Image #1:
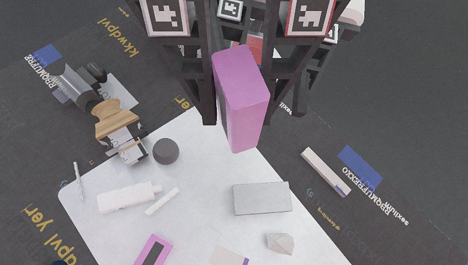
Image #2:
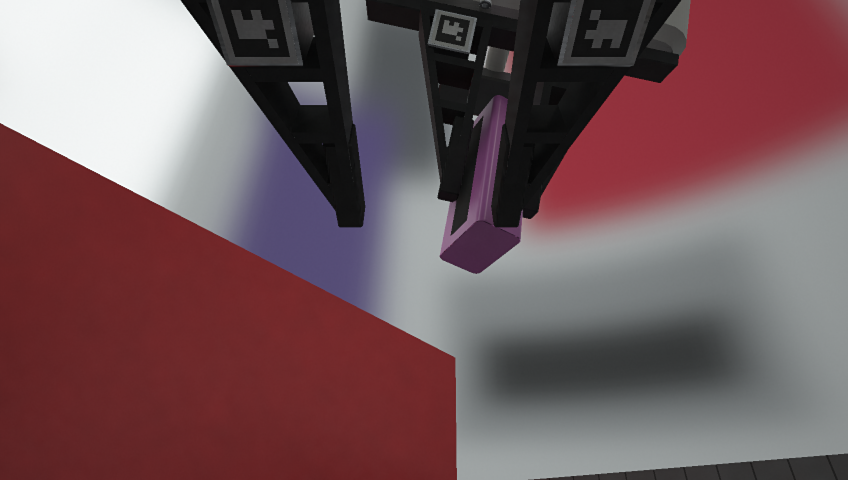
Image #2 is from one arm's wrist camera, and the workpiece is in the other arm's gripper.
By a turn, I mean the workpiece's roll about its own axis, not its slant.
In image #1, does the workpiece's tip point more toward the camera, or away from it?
Away

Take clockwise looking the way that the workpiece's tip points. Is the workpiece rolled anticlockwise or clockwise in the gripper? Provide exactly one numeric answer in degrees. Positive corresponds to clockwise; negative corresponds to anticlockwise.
-19.5
